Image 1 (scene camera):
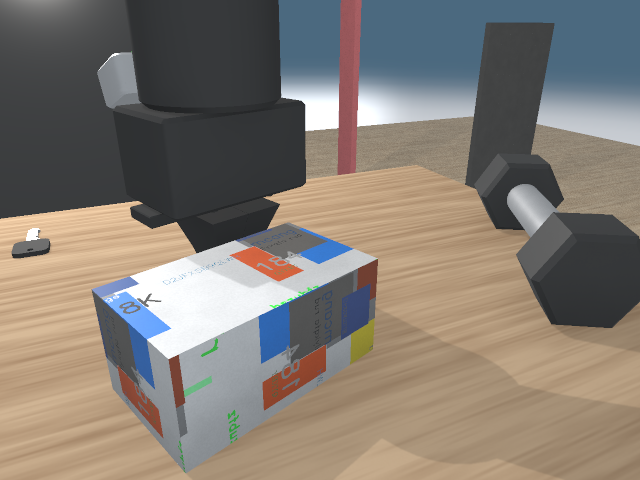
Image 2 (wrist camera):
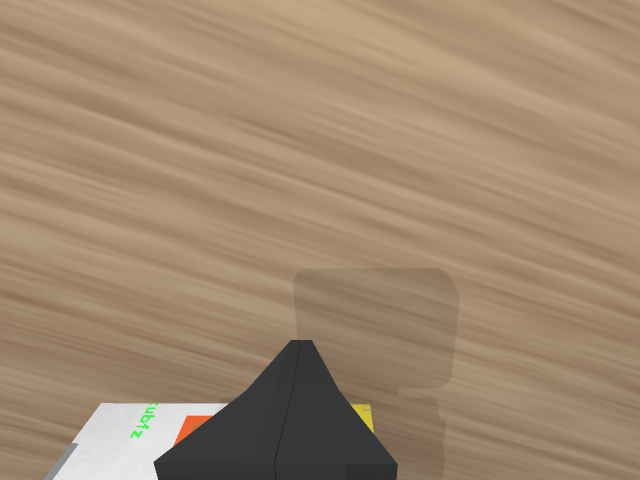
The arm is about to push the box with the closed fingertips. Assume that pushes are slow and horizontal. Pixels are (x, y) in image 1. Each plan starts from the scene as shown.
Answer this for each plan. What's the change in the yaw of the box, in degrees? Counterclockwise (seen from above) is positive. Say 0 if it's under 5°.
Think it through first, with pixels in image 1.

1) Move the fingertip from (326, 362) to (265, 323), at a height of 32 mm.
Center of mass: (247, 322)
Looking along the push, its line passes 1 mm left of the center of mass.
That leaves almost no lever to turn it.
Answer: 0

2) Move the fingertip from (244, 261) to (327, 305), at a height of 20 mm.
Center of mass: (247, 322)
Looking along the push, its line passes 43 mm left of the center of mass.
Pushing on the left turns it clockwise.
Answer: -41

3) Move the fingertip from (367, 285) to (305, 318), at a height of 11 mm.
Center of mass: (247, 322)
The line of the push goes through the center of mass.
That leaves almost no lever to turn it.
Answer: 0

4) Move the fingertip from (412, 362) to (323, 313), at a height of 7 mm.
Center of mass: (247, 322)
Looking along the push, its line passes 50 mm right of the center of mass.
Pushing on the right turns it counterclockwise.
Answer: 39

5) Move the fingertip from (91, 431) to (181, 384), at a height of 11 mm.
Center of mass: (247, 322)
The line of the push goes through the center of mass.
That leaves almost no lever to turn it.
Answer: 0
